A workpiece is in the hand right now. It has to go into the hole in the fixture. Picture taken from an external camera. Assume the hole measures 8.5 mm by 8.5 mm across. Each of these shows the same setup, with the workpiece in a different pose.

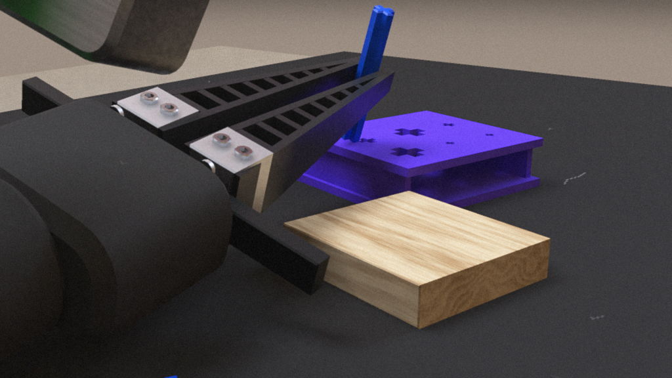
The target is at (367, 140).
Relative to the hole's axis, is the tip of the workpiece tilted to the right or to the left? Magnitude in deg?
12.6 degrees left
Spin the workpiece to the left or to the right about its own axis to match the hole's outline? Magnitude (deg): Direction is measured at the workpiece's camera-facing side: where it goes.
2.6 degrees right

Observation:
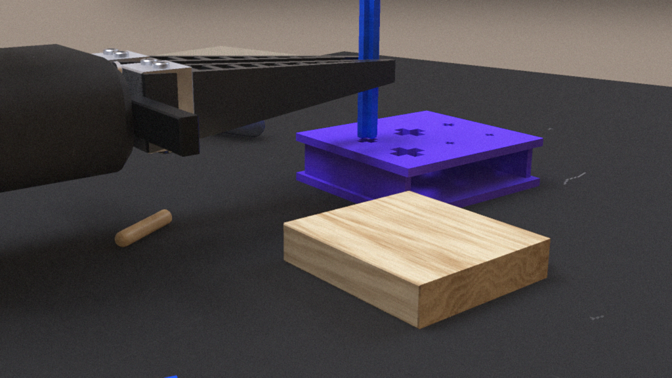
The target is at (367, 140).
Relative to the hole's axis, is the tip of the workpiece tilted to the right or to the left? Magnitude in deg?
0.0 degrees
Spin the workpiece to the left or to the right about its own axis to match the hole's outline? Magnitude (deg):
0.0 degrees

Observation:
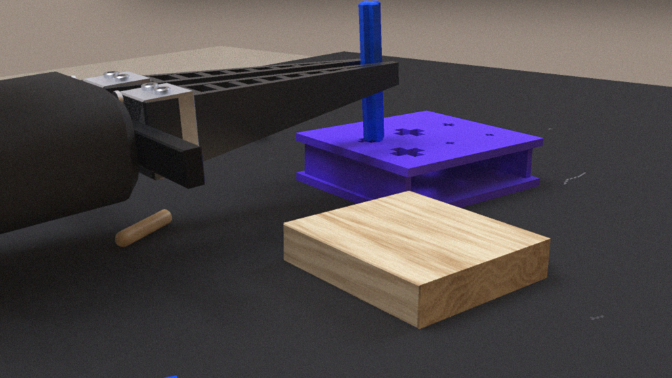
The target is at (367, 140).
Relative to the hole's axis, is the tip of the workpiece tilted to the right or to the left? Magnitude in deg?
3.0 degrees right
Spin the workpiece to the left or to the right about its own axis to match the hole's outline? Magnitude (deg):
6.0 degrees right

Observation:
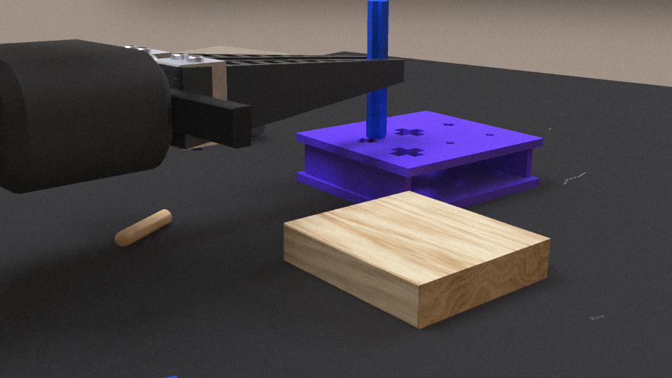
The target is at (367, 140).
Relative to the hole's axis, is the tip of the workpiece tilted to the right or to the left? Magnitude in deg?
0.5 degrees right
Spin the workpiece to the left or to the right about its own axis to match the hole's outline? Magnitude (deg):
2.3 degrees right

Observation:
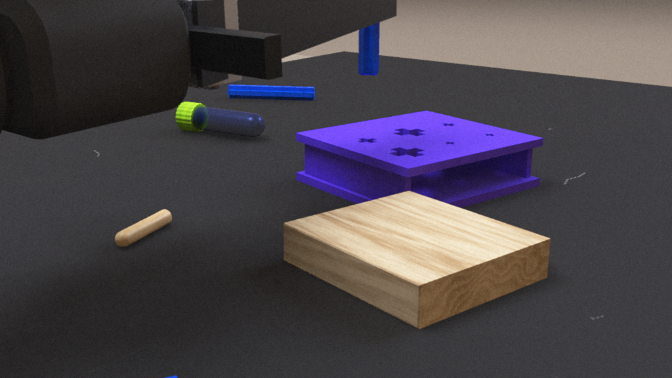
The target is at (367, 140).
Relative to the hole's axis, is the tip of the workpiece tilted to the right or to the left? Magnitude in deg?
0.1 degrees right
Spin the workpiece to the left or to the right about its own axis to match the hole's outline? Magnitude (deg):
0.0 degrees

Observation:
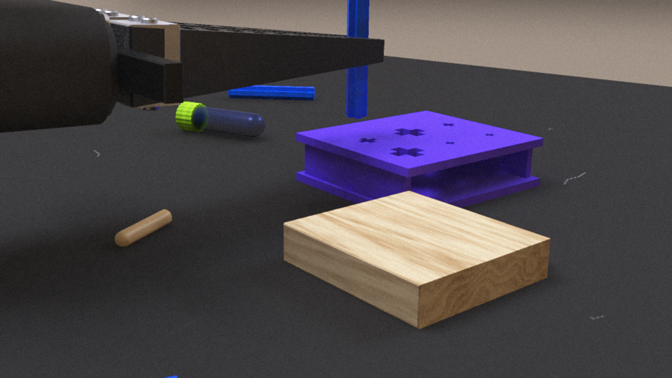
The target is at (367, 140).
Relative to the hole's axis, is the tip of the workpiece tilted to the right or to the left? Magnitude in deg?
0.2 degrees left
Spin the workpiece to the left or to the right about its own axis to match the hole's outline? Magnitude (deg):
25.2 degrees right

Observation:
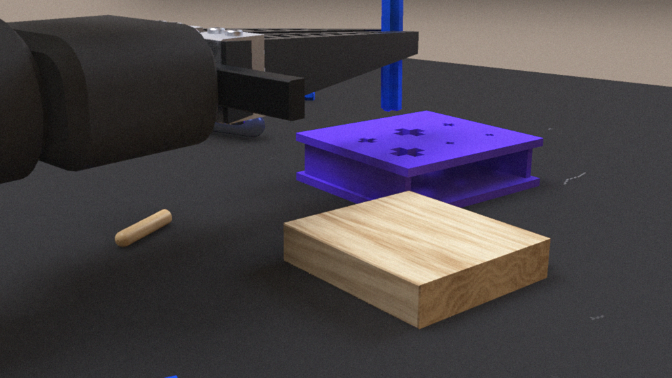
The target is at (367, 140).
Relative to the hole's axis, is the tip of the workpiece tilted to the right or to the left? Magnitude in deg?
1.0 degrees right
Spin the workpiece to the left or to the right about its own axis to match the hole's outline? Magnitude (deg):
16.1 degrees left
